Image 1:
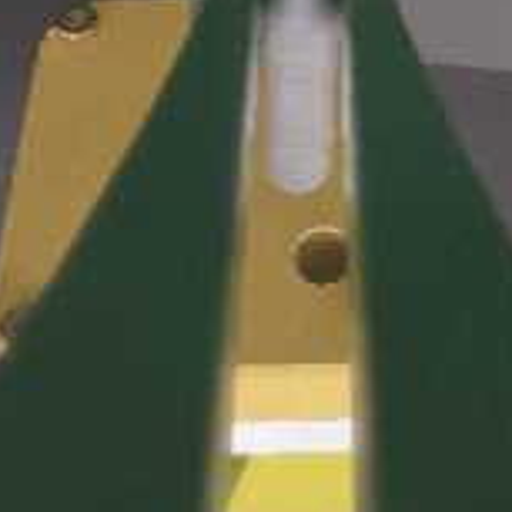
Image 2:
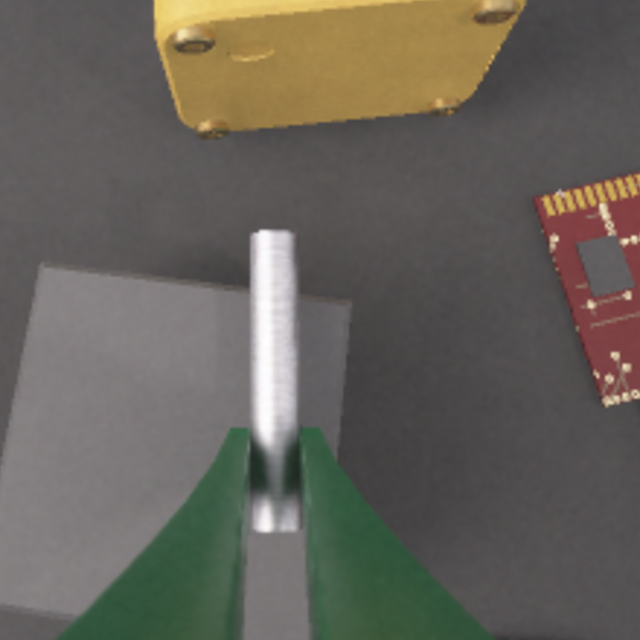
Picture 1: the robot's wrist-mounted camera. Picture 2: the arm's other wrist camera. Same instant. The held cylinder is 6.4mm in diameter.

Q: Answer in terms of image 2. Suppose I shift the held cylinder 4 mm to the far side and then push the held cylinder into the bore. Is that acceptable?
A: No. Tilt the held cylinder's tail end 6 degrees right, pivoting on its leading end. Then make that move, and slide it straight in.
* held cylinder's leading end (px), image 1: (298, 163)
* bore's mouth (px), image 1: (322, 255)
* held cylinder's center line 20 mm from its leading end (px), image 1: (300, 41)
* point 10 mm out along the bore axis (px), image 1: (316, 215)
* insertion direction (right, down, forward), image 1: [0.06, 0.64, 0.77]
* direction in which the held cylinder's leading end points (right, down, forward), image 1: [-0.04, 0.64, 0.77]
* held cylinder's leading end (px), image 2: (274, 235)
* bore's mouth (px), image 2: (251, 51)
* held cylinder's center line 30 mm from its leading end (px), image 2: (275, 474)
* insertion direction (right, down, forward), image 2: [-0.09, -0.94, 0.33]
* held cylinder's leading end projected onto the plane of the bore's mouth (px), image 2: (253, 41)
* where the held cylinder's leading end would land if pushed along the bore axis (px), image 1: (319, 286)
